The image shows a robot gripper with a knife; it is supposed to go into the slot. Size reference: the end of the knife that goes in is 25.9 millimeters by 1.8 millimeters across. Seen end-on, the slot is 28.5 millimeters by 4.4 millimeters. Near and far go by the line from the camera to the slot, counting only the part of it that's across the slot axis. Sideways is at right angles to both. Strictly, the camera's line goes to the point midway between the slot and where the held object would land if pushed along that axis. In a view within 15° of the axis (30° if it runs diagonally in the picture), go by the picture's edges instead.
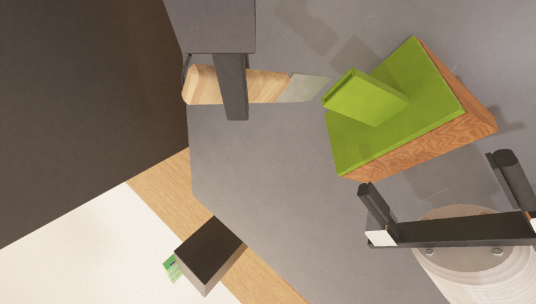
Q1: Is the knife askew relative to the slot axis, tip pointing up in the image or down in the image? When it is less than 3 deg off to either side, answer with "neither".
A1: up

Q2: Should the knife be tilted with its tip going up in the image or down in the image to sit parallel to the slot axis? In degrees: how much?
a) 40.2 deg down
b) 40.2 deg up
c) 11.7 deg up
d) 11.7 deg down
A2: d

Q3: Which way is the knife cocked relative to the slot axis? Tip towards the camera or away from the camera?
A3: away

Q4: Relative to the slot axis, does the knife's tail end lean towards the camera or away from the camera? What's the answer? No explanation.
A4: towards

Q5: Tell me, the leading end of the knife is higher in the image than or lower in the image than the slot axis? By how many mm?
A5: 6 mm lower

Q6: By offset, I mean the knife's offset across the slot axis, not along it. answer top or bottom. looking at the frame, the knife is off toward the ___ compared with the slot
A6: bottom

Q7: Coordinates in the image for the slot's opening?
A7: (336, 87)

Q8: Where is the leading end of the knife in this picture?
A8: (320, 89)

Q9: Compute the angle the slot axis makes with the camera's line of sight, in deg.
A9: 54.4

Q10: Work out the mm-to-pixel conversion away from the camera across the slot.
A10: 0.8

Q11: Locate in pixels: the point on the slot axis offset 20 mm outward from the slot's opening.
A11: (315, 78)

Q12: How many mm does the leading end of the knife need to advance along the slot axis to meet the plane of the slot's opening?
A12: 13 mm

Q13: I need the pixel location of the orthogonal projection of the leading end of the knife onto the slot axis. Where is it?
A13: (322, 81)

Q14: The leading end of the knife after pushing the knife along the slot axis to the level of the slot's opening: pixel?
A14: (333, 95)

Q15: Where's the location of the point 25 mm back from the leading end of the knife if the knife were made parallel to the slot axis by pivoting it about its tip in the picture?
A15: (291, 77)

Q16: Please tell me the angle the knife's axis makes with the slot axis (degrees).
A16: 26.2
